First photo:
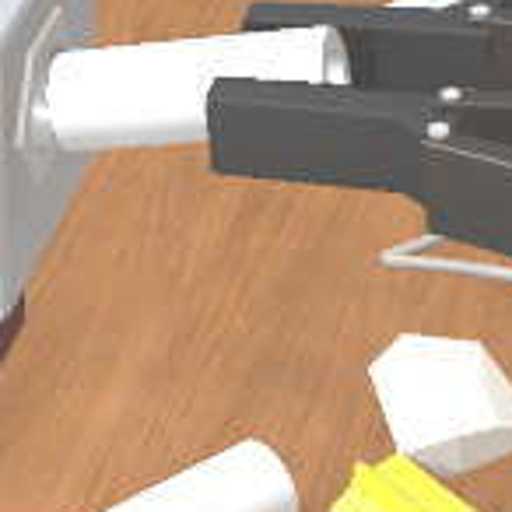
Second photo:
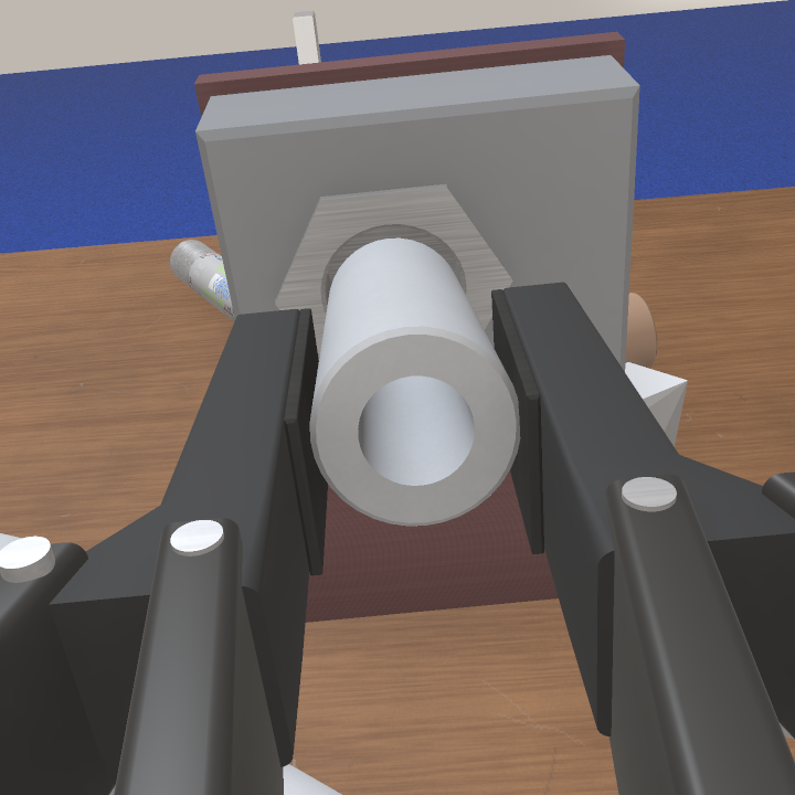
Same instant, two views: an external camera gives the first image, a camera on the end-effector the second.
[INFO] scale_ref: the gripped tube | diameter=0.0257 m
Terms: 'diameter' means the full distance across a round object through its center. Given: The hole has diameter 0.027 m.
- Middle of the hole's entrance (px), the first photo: [49, 98]
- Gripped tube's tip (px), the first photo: [67, 102]
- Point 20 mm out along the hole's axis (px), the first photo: [124, 110]
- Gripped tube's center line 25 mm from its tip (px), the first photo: [159, 93]
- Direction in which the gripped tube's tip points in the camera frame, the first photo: [-0.89, 0.09, 0.44]
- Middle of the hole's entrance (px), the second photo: [393, 292]
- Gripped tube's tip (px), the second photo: [395, 305]
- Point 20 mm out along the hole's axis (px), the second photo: [398, 343]
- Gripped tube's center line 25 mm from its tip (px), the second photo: [400, 337]
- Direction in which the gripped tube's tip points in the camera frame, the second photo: [-0.04, -0.31, 0.95]
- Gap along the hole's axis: 4.8 mm
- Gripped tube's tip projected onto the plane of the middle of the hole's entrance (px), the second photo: [394, 293]
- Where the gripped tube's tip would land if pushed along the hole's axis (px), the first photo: [49, 99]

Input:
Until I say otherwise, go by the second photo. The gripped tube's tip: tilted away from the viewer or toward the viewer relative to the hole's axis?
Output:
Away

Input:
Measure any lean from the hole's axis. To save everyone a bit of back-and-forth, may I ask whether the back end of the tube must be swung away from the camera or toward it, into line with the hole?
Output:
Away

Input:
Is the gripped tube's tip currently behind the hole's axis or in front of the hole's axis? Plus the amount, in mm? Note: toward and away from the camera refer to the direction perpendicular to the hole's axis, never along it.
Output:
0.2 mm behind

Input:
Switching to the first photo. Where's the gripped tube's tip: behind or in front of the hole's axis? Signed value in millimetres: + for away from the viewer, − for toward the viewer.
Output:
0.2
